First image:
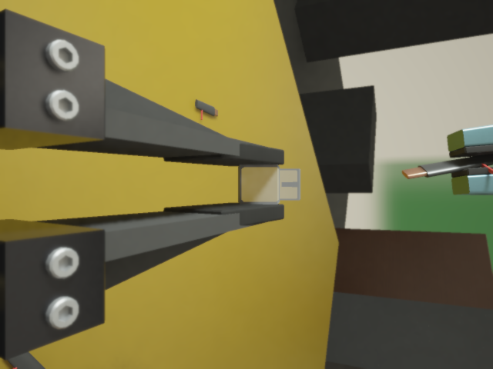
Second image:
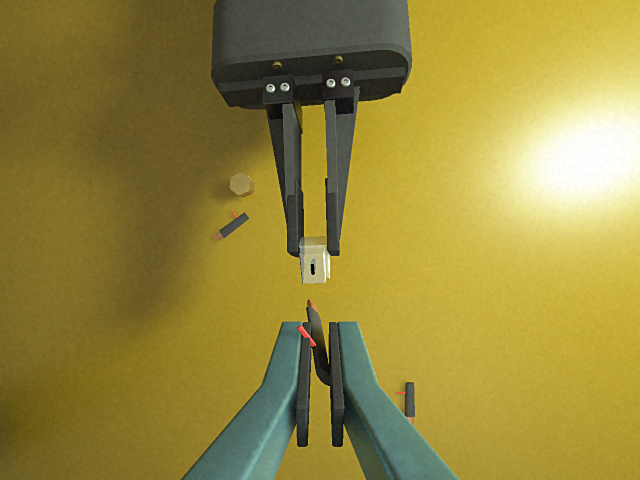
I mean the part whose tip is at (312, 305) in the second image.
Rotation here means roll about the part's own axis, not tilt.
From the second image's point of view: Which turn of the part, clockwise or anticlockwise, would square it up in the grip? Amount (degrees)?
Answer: 31 degrees clockwise

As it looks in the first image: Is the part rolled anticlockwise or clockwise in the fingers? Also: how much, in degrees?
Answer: 31 degrees clockwise

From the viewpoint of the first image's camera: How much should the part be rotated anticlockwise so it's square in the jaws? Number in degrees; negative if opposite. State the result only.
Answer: +31

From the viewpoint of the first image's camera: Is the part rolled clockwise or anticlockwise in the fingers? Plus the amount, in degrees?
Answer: 31 degrees clockwise
